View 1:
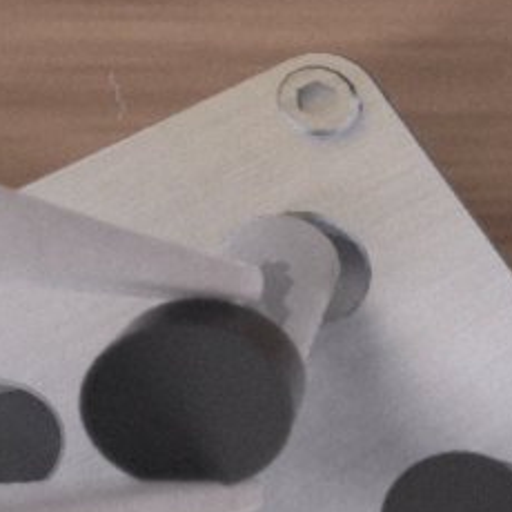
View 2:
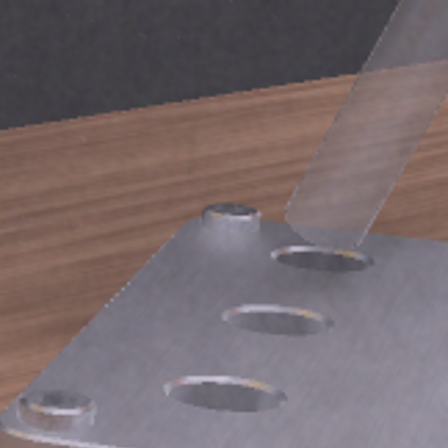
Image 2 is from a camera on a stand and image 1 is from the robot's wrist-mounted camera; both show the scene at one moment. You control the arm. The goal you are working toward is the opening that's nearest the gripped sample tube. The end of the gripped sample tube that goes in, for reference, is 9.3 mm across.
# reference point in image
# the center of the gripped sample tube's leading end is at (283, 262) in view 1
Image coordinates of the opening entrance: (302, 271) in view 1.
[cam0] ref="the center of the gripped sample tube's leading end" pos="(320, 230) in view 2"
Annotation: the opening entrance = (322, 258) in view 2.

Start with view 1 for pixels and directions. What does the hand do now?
Swing the gripped sample tube's back end 6° to the left and 22° toward the top of the picture, pivoting on its tip. Move the gripped sample tube 0.9 mm to the right. Then guide it straight in.
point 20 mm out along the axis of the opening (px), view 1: (242, 226)
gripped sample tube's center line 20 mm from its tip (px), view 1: (248, 316)
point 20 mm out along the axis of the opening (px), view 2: (346, 82)
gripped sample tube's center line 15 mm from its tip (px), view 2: (384, 117)
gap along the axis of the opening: 3.3 mm
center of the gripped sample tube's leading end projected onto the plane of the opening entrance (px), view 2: (316, 259)
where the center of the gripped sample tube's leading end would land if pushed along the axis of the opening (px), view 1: (292, 268)
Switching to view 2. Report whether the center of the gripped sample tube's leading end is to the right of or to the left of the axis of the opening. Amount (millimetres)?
0.7 mm left
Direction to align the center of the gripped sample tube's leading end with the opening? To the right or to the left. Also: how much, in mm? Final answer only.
0.7 mm right
